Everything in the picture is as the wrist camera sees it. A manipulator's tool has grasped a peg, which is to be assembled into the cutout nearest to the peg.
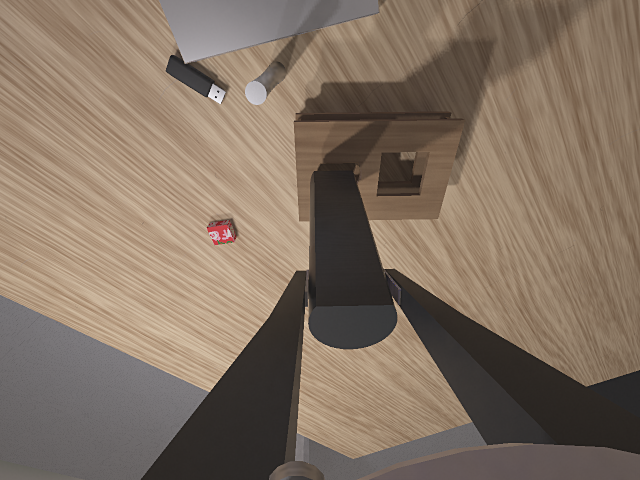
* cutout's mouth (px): (338, 175)
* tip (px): (332, 183)
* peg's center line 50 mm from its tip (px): (337, 213)
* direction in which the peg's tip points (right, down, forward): [-0.02, -0.58, 0.82]
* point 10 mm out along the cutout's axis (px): (339, 180)
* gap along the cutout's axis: 18.3 mm
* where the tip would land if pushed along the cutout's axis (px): (331, 174)
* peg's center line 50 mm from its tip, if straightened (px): (337, 213)
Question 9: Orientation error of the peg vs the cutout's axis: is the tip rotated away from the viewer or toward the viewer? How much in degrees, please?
0.0 degrees
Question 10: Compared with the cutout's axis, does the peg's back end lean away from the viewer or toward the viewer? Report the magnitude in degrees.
0.0 degrees
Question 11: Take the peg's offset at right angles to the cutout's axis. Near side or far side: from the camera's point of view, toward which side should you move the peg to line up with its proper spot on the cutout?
Far side
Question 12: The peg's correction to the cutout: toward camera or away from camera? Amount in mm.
Away from camera, 2.7 mm.
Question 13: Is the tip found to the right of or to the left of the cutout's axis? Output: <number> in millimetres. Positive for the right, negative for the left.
-5.9
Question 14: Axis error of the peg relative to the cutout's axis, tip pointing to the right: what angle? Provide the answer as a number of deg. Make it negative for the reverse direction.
0.0
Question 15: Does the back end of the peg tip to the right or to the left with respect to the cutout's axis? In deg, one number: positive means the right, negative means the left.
0.0
